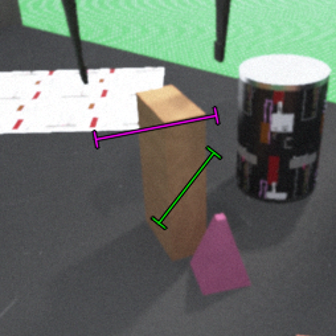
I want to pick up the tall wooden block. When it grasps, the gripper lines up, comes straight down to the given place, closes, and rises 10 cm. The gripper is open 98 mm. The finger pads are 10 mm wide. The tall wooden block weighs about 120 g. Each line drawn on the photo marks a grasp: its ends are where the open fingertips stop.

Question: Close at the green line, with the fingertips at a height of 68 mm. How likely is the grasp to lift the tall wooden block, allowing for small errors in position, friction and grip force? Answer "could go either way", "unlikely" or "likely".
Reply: unlikely
